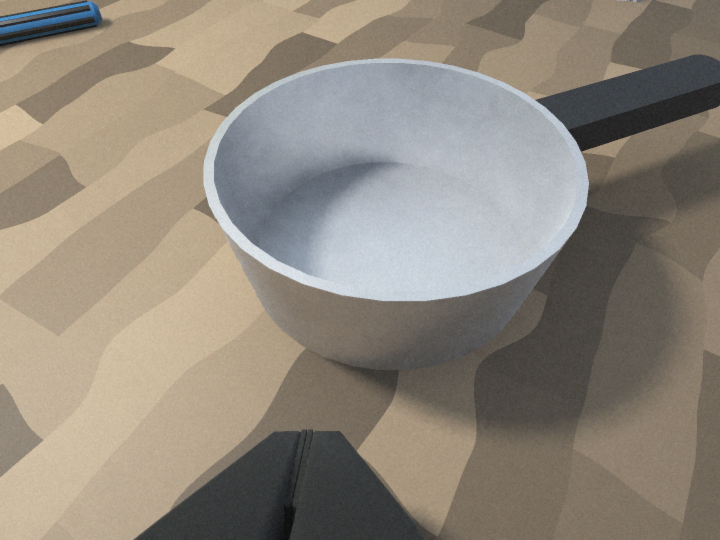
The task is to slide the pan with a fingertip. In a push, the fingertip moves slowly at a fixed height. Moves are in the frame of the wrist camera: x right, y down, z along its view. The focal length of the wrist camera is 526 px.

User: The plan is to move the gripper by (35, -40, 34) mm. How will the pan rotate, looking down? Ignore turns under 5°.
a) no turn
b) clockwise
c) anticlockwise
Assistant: c

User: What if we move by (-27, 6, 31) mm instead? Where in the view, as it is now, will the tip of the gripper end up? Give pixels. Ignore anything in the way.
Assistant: (233, 432)

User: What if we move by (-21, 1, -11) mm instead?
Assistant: (218, 464)
